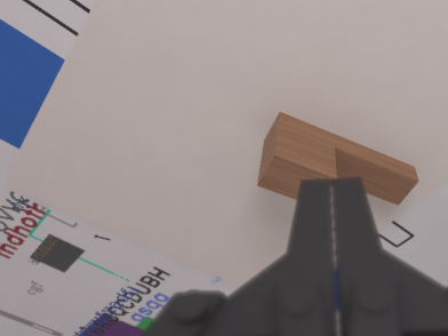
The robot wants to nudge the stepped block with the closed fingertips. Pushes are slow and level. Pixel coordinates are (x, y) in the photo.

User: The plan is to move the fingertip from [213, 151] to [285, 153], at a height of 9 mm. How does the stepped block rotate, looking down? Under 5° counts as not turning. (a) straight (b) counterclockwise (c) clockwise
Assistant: c
